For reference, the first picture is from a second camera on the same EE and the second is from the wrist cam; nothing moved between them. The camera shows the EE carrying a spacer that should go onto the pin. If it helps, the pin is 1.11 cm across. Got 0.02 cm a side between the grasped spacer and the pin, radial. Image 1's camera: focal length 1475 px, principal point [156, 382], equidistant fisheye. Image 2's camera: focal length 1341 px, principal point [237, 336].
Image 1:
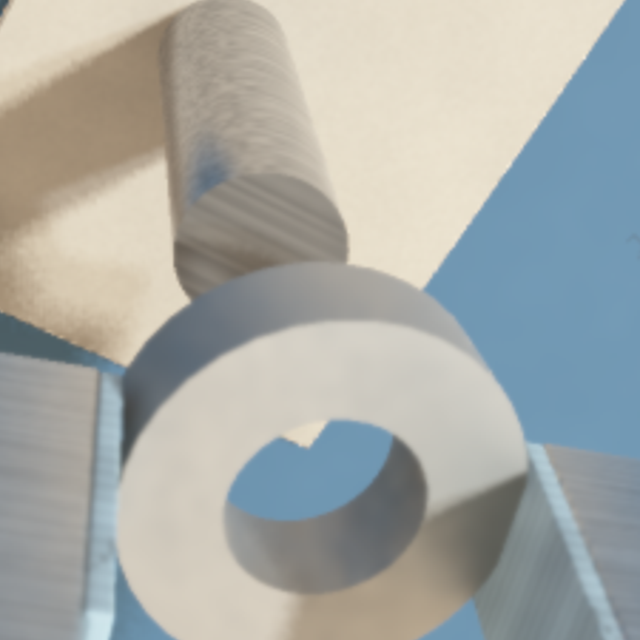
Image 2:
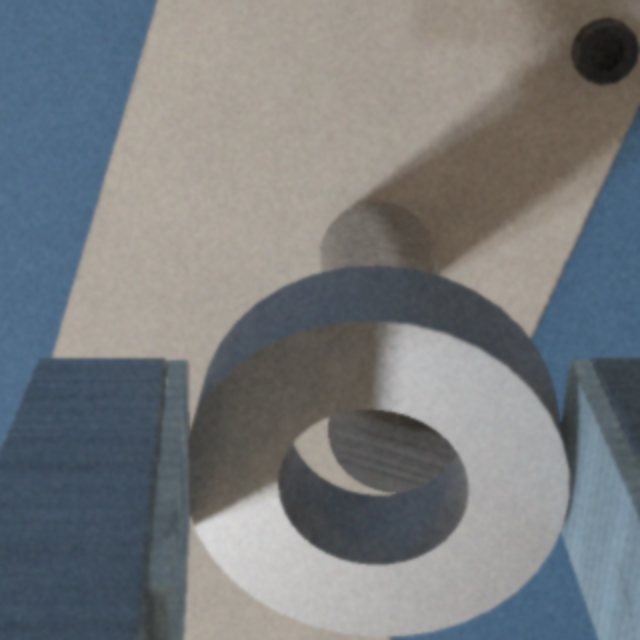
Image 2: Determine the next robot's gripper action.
Tilt the spacer's tail end 5 degrees right and 3 degrees closer to the camera, pivoting on its leading end. Shift the spacer 1.7 mm right and 6.8 mm farther from the camera. Then guide it straight on.

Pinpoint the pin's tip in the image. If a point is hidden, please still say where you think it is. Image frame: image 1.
[261, 253]

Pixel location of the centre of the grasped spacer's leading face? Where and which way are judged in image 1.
[299, 439]

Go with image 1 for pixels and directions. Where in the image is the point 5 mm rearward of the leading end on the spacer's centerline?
[317, 485]

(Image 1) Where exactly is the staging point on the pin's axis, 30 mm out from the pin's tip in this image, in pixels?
[317, 559]

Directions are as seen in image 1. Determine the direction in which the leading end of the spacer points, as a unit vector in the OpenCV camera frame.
[-0.12, -0.49, 0.87]

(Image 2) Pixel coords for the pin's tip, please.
[402, 429]

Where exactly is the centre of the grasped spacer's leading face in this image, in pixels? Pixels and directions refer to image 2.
[376, 423]

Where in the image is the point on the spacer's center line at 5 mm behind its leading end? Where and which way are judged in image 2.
[373, 466]

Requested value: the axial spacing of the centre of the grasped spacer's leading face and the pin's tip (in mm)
10.7 mm

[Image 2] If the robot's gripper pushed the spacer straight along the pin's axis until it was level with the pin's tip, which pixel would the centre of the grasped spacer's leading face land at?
[368, 352]

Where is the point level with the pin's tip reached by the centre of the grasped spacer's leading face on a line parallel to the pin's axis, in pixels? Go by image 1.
[281, 345]

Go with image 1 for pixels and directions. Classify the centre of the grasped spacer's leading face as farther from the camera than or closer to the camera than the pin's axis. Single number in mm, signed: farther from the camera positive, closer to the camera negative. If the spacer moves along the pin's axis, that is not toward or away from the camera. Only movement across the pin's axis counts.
7.0
